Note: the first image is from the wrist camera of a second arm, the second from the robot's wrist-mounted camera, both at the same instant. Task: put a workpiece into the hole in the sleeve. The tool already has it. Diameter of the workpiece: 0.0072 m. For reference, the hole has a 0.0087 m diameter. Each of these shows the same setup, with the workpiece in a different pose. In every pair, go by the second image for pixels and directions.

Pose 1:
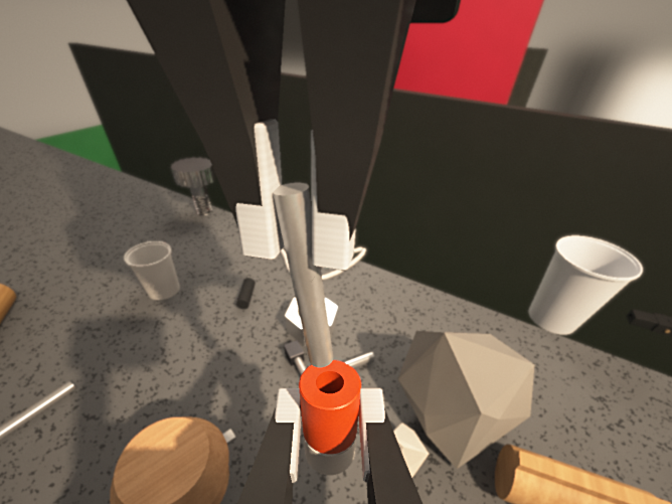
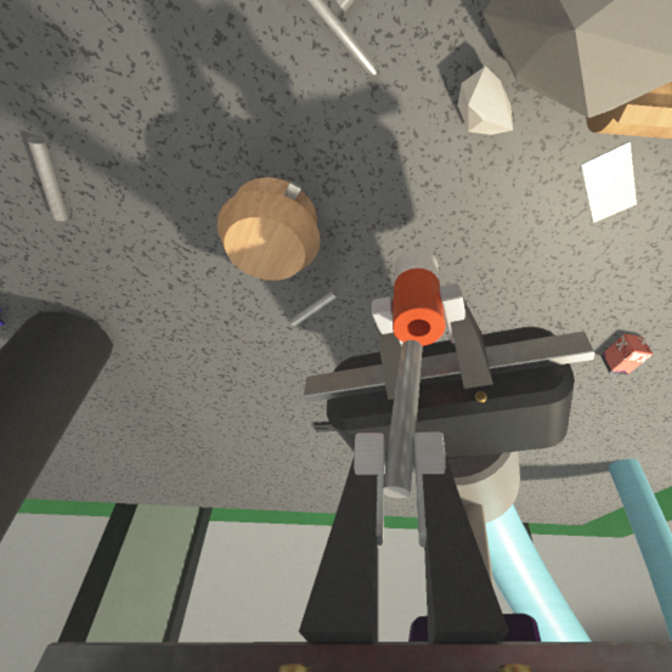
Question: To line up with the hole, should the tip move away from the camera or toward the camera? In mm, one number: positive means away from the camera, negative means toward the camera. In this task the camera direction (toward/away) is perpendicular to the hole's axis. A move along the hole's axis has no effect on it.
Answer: 0.3
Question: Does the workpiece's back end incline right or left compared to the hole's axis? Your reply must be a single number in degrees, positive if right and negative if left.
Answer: -6
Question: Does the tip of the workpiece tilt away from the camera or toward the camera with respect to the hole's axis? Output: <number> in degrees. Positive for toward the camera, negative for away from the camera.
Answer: 2
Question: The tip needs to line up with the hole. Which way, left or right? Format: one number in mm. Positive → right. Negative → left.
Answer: 2.7
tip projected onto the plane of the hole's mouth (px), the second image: (411, 327)

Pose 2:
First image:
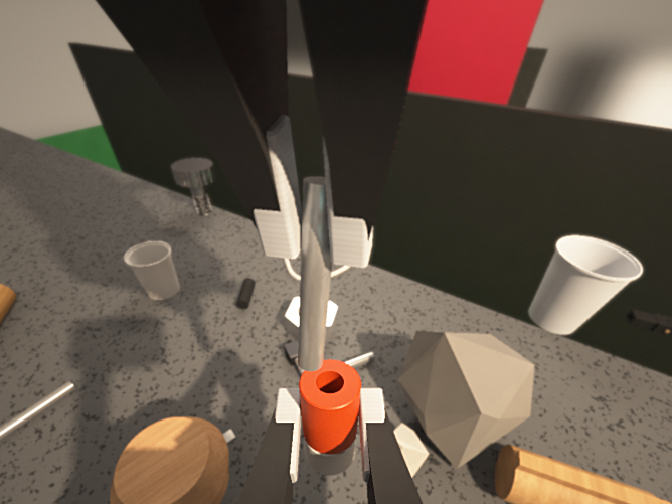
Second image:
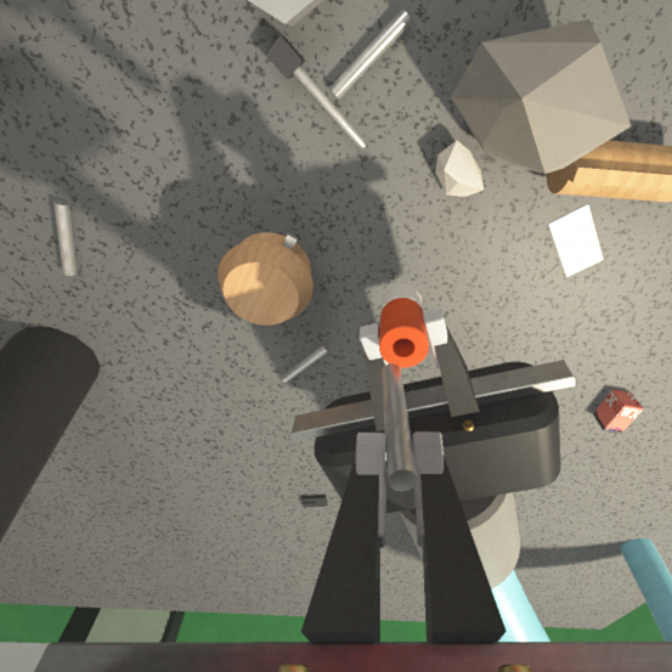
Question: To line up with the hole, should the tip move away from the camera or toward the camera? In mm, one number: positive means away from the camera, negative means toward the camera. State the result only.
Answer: -3.1
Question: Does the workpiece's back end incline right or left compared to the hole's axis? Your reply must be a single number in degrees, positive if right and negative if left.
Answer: 4
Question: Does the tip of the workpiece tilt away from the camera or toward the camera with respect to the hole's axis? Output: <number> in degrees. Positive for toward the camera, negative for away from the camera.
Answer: -4
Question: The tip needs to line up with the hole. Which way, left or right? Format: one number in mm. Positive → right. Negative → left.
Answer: 4.9
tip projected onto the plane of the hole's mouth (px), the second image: (391, 355)

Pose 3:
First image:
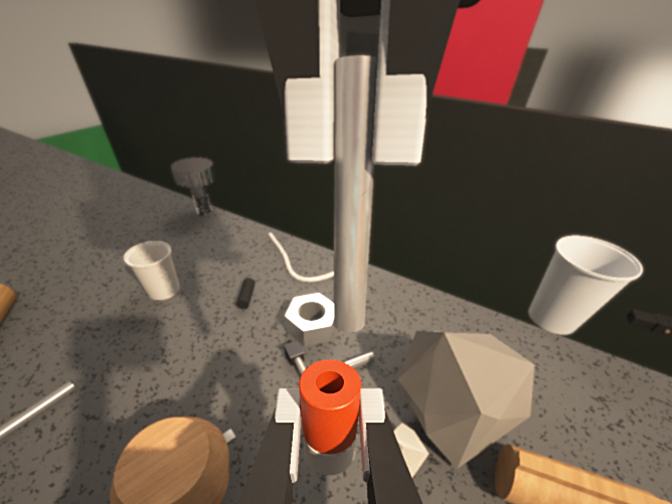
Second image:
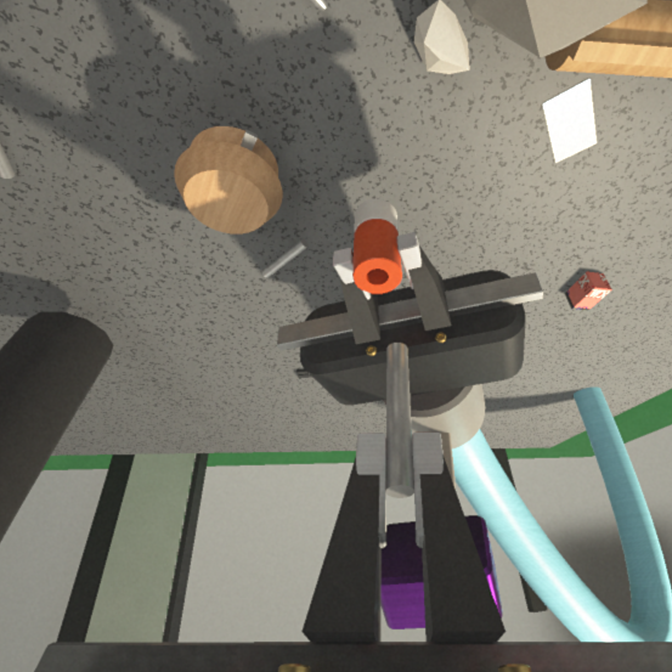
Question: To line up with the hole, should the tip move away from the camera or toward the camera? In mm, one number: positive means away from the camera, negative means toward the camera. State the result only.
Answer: -6.4
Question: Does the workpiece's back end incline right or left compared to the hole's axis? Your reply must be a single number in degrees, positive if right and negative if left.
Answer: -2
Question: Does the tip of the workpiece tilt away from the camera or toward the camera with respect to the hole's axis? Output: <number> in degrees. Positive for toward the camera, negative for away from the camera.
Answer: -8
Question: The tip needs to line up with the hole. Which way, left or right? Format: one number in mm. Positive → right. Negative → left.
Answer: -6.0
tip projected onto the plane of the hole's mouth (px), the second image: (393, 288)
